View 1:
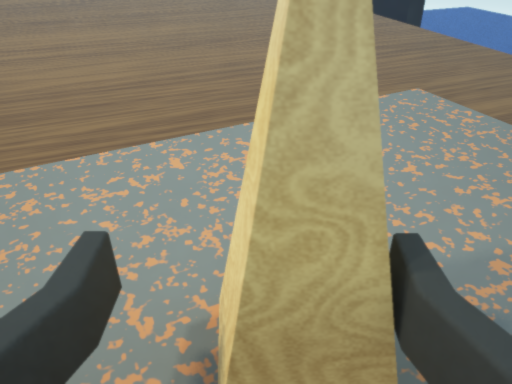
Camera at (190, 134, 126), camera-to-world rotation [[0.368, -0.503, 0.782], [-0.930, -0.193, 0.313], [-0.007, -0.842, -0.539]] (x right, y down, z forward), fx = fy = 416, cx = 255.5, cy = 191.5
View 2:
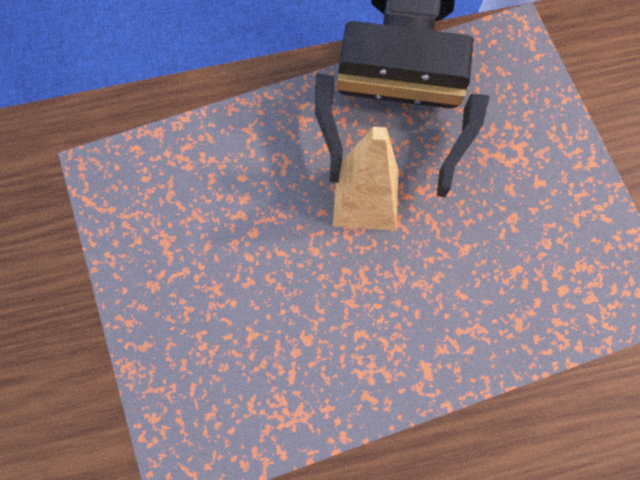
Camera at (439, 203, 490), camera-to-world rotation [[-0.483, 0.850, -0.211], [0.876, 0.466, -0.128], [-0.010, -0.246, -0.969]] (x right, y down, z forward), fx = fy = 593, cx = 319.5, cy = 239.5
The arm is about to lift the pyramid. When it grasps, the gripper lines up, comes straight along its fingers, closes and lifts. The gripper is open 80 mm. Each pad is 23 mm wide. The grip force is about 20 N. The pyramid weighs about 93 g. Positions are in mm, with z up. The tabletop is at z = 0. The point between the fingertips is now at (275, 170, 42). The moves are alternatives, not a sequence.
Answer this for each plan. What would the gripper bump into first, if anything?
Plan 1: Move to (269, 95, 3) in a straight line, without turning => The table
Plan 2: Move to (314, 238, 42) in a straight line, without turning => The pyramid
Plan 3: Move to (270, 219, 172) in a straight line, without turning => The pyramid
